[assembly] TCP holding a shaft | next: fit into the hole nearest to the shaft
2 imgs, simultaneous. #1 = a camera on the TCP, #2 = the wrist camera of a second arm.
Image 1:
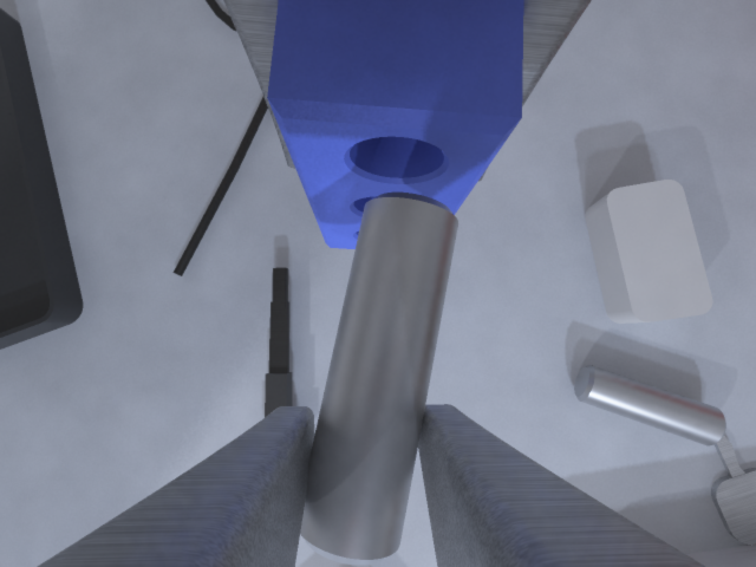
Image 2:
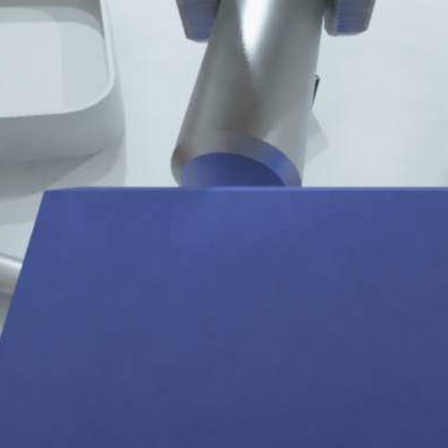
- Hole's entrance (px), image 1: [396, 163]
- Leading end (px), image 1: [412, 208]
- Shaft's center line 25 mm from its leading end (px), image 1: [384, 346]
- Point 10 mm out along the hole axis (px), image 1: [392, 215]
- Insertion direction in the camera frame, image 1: [0.07, -0.99, 0.15]
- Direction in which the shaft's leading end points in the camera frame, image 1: [0.20, -0.97, 0.14]
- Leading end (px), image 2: [233, 191]
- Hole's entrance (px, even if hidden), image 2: [260, 251]
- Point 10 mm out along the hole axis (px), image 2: [261, 184]
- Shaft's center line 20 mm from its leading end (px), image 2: [257, 83]
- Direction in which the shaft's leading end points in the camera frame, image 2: [-0.14, 0.89, -0.43]
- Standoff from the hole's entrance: 8.4 mm
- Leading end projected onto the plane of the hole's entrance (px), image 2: [231, 249]
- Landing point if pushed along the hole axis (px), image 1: [415, 163]
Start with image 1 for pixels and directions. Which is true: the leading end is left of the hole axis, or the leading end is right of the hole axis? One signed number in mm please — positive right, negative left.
+3.4
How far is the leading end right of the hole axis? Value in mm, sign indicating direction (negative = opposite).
+3.4
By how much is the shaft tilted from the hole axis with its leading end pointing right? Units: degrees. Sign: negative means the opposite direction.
+8
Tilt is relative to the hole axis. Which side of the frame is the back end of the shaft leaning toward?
Left
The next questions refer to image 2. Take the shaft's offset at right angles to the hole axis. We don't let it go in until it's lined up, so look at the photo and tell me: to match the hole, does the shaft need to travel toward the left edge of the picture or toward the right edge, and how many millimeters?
Toward the right edge, 3.4 mm
